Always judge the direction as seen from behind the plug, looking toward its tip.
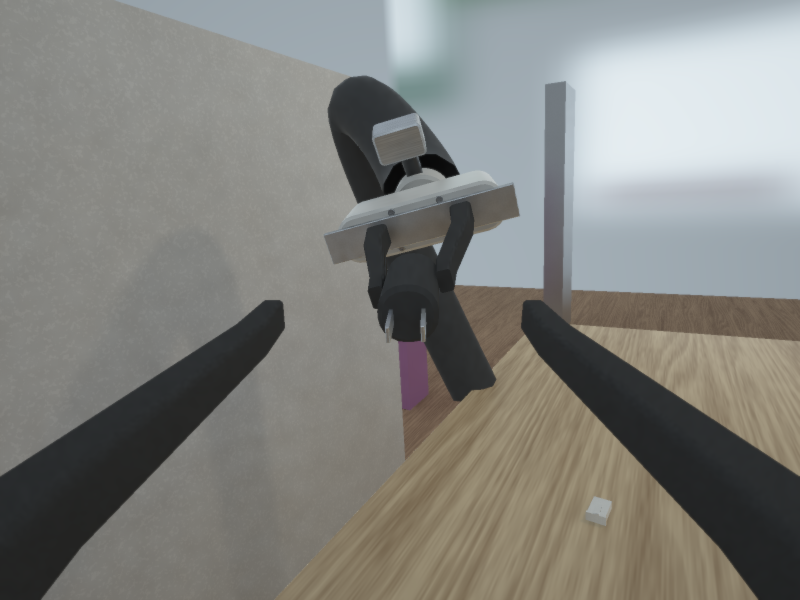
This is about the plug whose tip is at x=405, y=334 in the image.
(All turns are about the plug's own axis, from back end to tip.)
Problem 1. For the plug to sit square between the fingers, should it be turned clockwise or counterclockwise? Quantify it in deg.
12.2 deg clockwise
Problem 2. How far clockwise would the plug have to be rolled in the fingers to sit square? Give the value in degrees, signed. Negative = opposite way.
12.2
